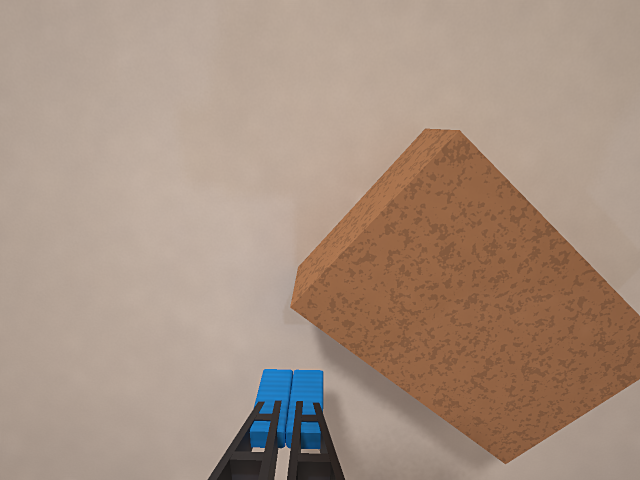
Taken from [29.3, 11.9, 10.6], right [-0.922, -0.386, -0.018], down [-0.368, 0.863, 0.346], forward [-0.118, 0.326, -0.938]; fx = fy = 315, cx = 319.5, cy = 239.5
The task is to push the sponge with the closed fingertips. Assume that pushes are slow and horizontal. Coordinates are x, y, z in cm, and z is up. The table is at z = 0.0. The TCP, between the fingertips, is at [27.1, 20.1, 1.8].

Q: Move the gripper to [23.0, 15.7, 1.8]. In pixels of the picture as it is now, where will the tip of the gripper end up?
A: [460, 320]

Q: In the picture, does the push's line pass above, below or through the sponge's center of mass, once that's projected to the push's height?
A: Through it

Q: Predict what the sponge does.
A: It slides along with almost no turn.

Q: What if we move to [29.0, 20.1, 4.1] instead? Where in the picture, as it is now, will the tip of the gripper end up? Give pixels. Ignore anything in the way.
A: [220, 417]
